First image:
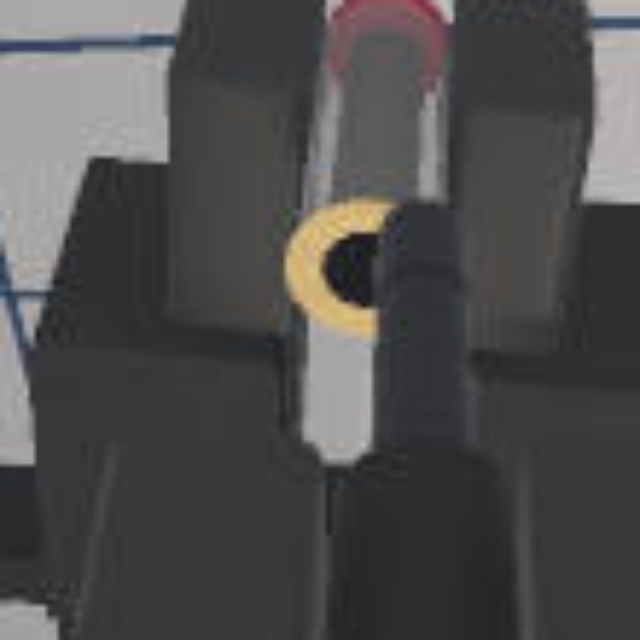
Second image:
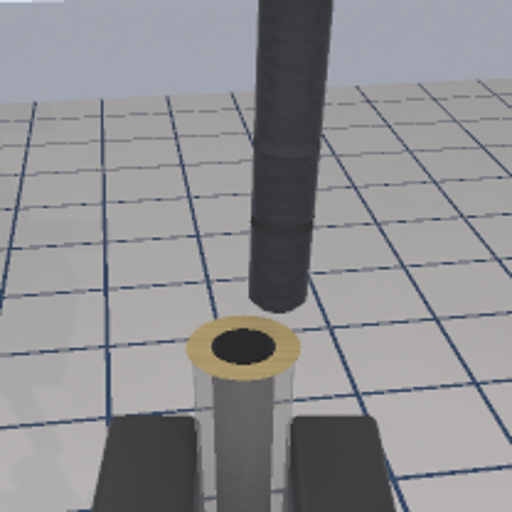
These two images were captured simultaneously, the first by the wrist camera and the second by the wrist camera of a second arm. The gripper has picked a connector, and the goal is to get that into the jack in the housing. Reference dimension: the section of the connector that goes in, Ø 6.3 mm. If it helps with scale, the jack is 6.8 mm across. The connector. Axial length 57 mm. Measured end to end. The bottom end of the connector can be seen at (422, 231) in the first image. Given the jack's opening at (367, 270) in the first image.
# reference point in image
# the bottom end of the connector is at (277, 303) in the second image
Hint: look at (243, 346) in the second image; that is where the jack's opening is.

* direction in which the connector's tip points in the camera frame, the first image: [0.01, -0.68, 0.74]
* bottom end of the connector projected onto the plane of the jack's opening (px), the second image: (276, 319)
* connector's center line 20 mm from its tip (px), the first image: (422, 403)
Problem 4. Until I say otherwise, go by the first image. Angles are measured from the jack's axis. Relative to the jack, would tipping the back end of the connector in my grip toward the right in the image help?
No
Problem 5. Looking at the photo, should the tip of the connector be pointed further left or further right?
It should be pointed further right.
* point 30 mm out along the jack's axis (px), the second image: (243, 24)
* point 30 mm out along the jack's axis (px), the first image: (342, 557)
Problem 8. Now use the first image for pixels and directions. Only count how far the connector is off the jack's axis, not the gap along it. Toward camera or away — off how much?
5.1 mm toward the camera.
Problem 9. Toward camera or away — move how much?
5.1 mm away from the camera.
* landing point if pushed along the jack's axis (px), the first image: (423, 214)
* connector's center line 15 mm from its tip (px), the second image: (285, 162)
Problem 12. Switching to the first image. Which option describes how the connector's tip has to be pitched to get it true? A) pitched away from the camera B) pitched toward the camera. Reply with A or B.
B
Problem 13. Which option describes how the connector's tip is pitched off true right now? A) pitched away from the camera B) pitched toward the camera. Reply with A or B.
A
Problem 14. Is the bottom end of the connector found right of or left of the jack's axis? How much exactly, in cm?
0.37 cm right
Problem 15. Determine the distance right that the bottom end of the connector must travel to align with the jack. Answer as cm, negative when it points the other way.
-0.37
